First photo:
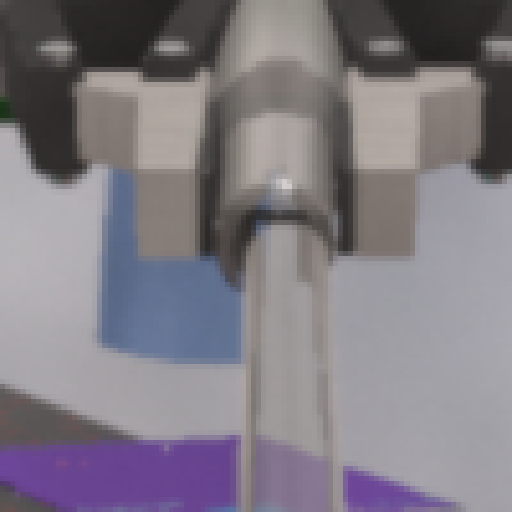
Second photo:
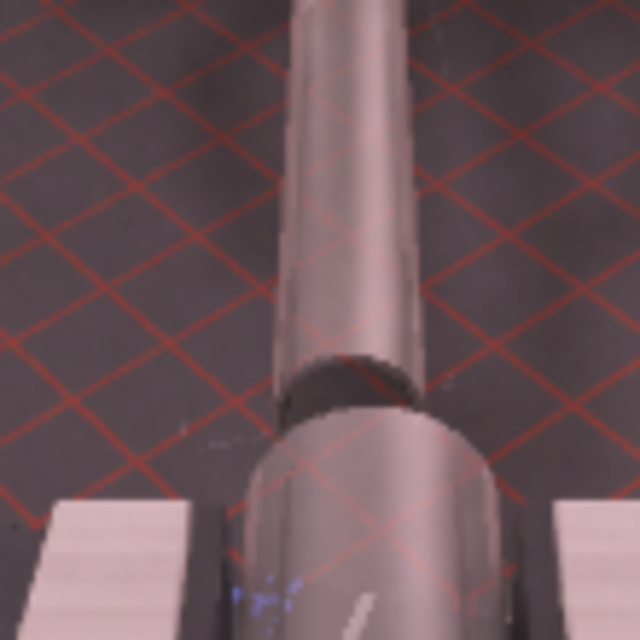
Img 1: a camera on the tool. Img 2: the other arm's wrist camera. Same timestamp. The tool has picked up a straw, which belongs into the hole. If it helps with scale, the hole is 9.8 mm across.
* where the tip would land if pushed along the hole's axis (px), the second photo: [347, 500]

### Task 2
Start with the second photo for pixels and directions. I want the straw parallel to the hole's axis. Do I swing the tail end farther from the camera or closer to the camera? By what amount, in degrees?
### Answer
closer, 2.2 degrees

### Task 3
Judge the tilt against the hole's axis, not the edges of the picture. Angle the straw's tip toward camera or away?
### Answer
away
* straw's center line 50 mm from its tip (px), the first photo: [290, 461]
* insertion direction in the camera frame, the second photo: [0.00, 0.58, -0.81]
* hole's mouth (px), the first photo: [275, 245]

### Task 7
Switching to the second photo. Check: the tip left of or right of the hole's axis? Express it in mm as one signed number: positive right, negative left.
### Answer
-1.3
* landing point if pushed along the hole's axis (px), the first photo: [287, 242]
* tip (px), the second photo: [348, 421]
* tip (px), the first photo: [287, 263]
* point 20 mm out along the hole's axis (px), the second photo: [372, 311]
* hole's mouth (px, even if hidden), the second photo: [372, 505]
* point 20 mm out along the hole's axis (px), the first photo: [273, 304]
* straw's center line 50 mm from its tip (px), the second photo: [348, 67]
